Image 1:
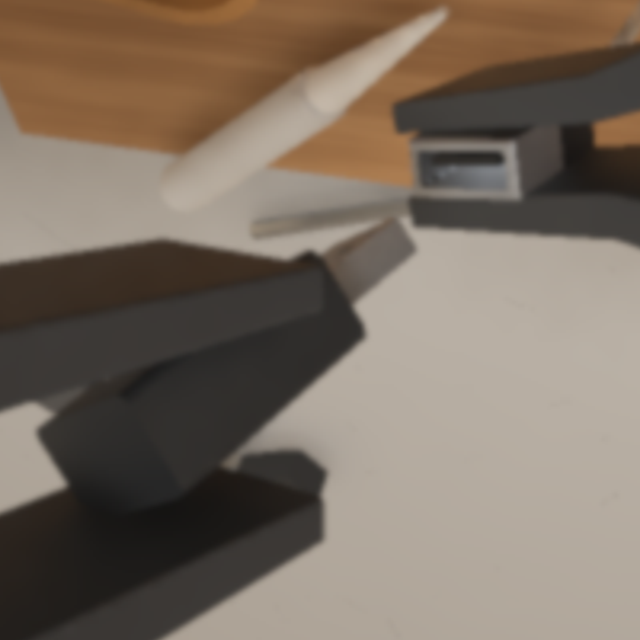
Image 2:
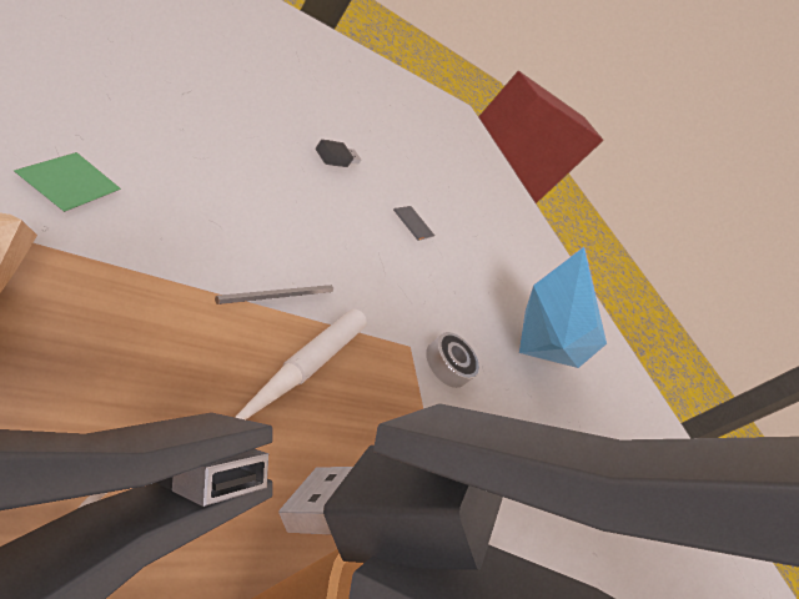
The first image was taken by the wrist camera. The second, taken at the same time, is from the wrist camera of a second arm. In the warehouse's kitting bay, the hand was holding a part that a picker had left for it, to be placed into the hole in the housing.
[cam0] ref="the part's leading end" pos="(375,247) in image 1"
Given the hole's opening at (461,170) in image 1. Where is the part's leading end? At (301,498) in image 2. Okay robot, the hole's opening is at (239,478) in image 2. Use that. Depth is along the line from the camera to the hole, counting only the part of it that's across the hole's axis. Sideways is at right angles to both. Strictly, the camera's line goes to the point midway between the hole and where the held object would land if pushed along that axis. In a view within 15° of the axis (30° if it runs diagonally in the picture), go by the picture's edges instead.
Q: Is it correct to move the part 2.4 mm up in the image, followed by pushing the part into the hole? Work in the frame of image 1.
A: Not yet. Swing the part's tail end 5 degrees up in the image and 14 degrees closer to the camera, pivoting on its tip. Turn it 24 degrees clockwise, as seen from its tail end. Then make that move, and slide it straight in.
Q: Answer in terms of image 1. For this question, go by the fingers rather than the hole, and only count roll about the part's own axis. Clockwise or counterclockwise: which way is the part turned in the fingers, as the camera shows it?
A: counterclockwise
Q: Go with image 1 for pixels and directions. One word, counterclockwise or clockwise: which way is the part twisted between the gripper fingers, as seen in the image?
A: counterclockwise
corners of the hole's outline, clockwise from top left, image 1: (416,150), (504,151), (508,190), (420,188)
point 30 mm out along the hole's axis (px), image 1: (316,257)
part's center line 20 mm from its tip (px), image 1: (237,357)
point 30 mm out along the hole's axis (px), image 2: (339,519)
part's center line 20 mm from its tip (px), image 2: (397,499)
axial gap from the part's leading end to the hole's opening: 21.8 mm
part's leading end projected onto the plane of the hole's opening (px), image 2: (233,471)
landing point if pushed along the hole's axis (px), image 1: (474,185)
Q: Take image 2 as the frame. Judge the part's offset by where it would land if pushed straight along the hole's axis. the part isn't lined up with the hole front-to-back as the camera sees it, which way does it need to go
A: back, away from the camera
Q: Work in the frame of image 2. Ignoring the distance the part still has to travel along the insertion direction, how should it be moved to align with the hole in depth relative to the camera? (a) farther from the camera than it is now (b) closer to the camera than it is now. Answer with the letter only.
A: a
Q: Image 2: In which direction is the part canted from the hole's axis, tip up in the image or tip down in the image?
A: down
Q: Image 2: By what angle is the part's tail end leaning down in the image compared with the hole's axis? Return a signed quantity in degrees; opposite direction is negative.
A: -14
